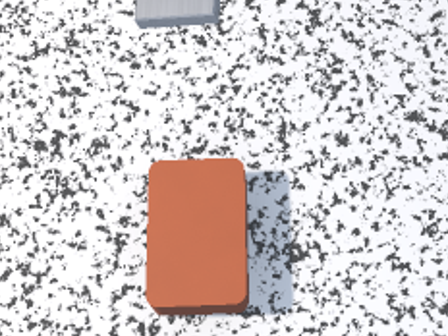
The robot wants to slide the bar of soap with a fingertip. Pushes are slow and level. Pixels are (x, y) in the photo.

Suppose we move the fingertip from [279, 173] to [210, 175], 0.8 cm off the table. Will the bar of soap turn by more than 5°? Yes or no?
Yes

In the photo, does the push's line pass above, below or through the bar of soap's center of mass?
Above it

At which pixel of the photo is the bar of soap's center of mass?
[198, 236]

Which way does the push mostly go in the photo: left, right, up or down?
left
